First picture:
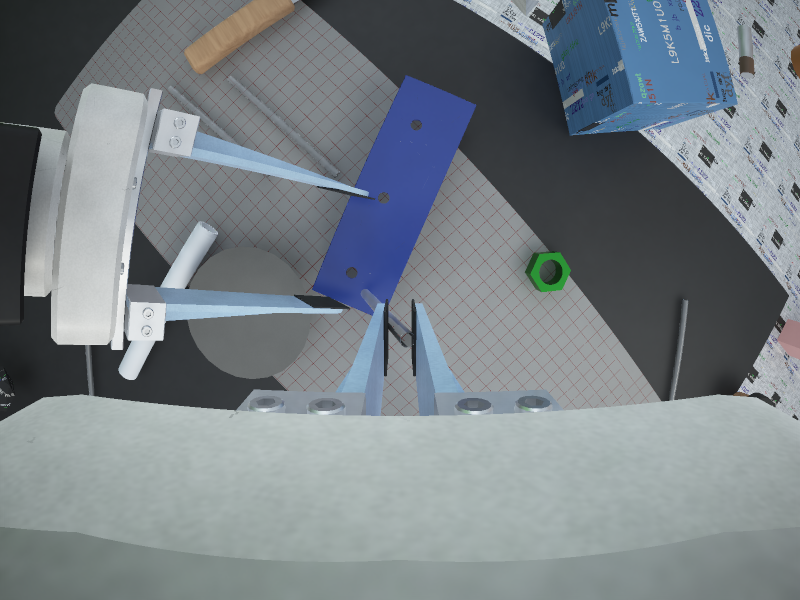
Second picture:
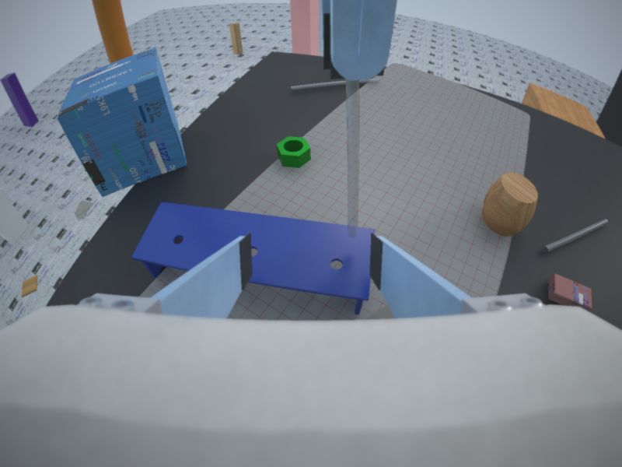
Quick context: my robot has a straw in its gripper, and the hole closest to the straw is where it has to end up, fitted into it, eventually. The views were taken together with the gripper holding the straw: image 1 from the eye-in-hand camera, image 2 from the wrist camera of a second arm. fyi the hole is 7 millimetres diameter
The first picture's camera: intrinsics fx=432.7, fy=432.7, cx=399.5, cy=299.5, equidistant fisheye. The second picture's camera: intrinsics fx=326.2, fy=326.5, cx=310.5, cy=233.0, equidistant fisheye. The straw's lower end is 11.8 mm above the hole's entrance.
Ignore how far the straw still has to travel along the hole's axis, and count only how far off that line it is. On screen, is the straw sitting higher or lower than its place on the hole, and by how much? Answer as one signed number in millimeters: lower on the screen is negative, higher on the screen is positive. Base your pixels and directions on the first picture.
-11.0 mm
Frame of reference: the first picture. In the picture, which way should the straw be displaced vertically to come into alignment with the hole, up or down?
Up
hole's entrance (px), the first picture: (351, 272)
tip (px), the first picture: (365, 293)
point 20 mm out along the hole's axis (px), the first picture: (347, 276)
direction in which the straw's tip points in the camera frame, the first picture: [-0.21, -0.15, 0.97]
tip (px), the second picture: (352, 234)
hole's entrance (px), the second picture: (336, 263)
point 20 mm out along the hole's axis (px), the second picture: (338, 242)
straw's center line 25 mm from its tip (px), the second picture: (353, 196)
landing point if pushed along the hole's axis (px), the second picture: (350, 246)
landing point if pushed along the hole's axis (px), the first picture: (366, 290)
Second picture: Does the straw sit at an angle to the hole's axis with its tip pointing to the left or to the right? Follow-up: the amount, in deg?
5.0 degrees right
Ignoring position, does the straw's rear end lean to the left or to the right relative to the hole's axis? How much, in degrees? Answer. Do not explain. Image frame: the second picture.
5.0 degrees left
